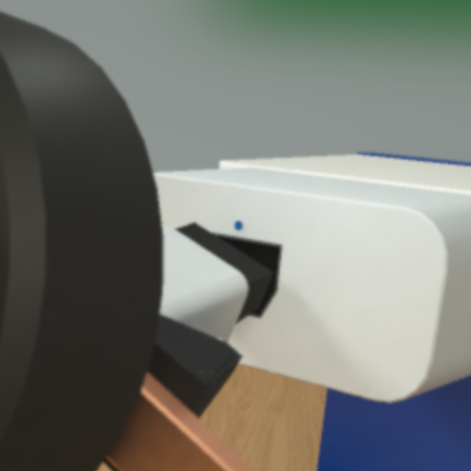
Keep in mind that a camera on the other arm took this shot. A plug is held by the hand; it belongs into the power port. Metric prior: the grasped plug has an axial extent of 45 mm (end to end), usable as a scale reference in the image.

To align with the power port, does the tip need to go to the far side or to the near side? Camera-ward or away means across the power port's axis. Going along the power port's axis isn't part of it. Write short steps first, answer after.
Tip at (222, 276), power port at (234, 274)
Gap along the axis ≈ 2.9 mm
Pushed straight in, it lands at (230, 275)
Its miss has a component of 3.7 px to the far side
Scale that way ≈ 3.79 px/mm
Offset = 3.7 / 3.79 = 1.0 mm
So: near side
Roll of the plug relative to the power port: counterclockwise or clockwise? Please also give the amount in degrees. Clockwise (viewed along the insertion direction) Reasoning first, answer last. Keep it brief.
Across its tip, its midline runs from (185, 251) to (261, 302)
Matched to the power port, that would run from (182, 268) to (265, 284)
So it's rolled about 22° clockwise
So: clockwise, 22 deg
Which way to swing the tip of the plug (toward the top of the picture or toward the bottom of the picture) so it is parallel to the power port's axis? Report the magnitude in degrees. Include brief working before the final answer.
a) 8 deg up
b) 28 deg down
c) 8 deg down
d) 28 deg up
Tip at (222, 276)
20 mm back along its center line: (165, 300)
If it were straight, that would be at (161, 286)
The difference has a component of 13.8 px toward the bottom of the picture
At about 5.08 px/mm, that's 13.8 / 5.08 = 2.7 mm
Its back end leans asin(2.7 / 20) = 8° that way, so its tip points toward the top of the picture
So: c
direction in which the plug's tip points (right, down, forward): [0.65, -0.35, 0.67]
